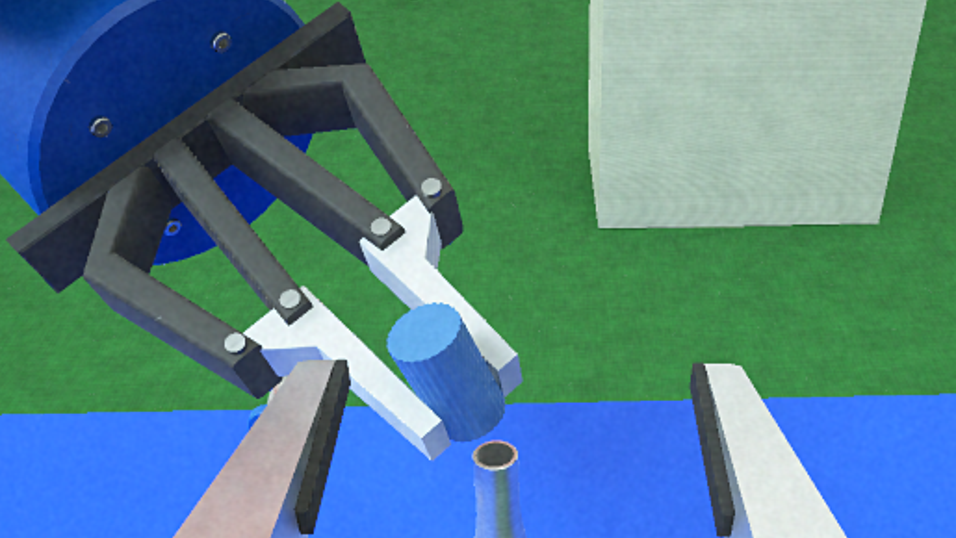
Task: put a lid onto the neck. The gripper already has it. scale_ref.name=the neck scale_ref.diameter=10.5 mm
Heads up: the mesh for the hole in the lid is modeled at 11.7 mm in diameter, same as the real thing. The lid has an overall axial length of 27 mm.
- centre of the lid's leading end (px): [471, 413]
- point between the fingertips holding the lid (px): [474, 408]
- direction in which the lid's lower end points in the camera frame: [0.30, 0.59, 0.75]
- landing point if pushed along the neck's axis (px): [475, 455]
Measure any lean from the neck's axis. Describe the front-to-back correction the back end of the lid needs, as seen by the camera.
Leaning away from the camera
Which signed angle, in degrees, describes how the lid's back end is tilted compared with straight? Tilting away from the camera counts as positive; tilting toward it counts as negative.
-11°
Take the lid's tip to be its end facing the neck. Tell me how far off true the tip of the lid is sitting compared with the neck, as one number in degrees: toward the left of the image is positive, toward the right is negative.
-18°
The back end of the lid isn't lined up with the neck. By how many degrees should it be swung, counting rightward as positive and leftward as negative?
+18°
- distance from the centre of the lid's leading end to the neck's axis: 4.6 mm
